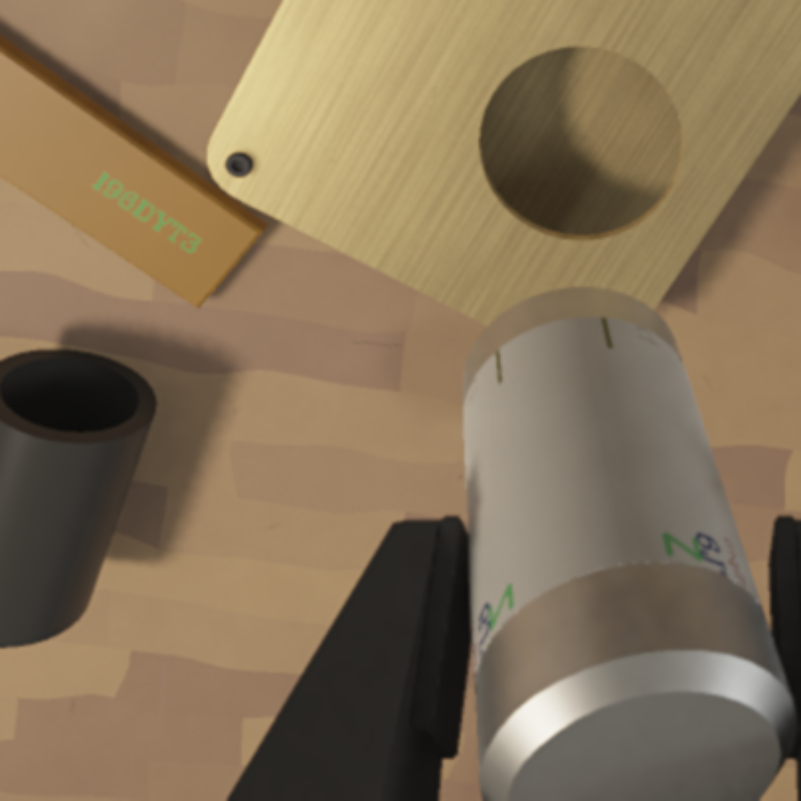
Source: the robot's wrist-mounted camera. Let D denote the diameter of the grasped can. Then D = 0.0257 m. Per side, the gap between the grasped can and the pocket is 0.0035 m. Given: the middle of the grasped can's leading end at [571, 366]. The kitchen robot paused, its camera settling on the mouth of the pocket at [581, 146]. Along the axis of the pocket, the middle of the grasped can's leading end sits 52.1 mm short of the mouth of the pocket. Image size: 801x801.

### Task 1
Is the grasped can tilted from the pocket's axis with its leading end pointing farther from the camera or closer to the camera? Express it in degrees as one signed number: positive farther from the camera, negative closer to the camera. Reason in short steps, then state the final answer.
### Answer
Leading end at [571, 366]
50 mm back along its center line: [641, 751]
If it were straight, that would be at [562, 684]
The difference has a component of 80.7 px farther from the camera
At about 9.94 px/mm, that's 80.7 / 9.94 = 8.1 mm
Its rear end leans asin(8.1 / 50) = 9° that way, so its leading end points closer to the camera
Answer: -9
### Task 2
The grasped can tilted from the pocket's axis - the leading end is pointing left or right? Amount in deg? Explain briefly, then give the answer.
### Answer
Leading end at [571, 366]
50 mm back along its center line: [641, 751]
If it were straight, that would be at [562, 684]
The difference has a component of 82.2 px right
At about 12.81 px/mm, that's 82.2 / 12.81 = 6.4 mm
Its rear end leans asin(6.4 / 50) = 7° that way, so its leading end points left
Answer: 7° left
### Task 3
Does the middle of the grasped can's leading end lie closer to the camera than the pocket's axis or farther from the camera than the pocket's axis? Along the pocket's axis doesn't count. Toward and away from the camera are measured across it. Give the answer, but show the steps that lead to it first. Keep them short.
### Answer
Leading end at [571, 366], pocket at [581, 146]
Gap along the axis ≈ 52.1 mm
Pushed straight in, it lands at [576, 213]
Its miss has a component of 67.1 px farther from the camera
Scale that way ≈ 5.81 px/mm
Offset = 67.1 / 5.81 = 11.5 mm
Answer: farther
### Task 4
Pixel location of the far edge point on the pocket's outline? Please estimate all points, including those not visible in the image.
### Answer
[579, 240]
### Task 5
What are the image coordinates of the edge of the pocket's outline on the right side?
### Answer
[682, 149]
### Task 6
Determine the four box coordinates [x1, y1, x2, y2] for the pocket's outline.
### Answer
[479, 46, 682, 239]
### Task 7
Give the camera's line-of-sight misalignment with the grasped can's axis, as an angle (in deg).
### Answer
39
